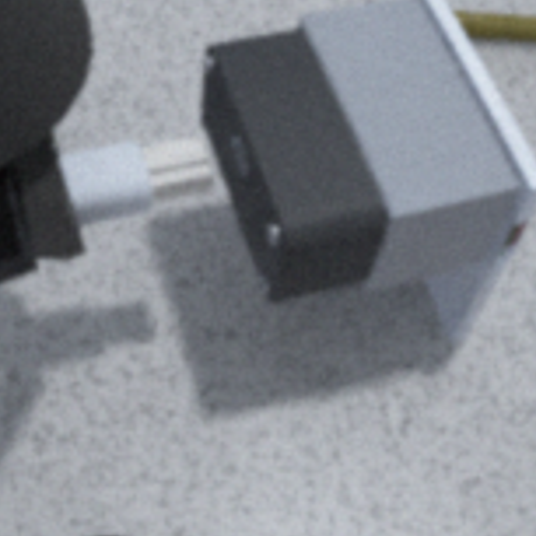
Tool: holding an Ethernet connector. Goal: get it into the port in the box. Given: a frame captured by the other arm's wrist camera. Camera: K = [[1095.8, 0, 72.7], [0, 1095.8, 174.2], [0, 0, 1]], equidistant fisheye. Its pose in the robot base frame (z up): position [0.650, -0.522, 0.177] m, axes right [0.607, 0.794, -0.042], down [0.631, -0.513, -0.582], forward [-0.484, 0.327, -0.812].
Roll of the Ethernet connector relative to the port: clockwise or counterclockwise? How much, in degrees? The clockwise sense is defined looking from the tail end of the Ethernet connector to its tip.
Can't tell exactly from this view: probably between 25 degrees clockwise and 10 degrees counterclockwise. A closer look or another angle would help.
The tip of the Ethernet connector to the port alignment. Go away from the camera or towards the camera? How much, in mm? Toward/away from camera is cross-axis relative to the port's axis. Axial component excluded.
Hard to tell from this view: somewhere between 10.0 mm towards and 5.0 mm away. A closer look or another angle would help.
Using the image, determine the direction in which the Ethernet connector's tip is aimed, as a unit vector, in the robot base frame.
[0.42, 0.91, 0.00]
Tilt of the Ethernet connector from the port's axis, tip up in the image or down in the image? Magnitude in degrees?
0 degrees
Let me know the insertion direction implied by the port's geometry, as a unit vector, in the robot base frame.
[0.42, 0.91, 0.00]
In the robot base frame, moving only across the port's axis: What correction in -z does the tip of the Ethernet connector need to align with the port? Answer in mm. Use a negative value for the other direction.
0.0
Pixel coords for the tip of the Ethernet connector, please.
(204, 163)
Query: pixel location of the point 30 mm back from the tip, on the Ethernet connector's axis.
(83, 188)
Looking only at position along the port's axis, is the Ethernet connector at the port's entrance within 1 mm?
no
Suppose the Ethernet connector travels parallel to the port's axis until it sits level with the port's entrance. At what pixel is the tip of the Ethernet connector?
(239, 156)
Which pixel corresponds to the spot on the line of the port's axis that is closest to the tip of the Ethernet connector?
(204, 163)
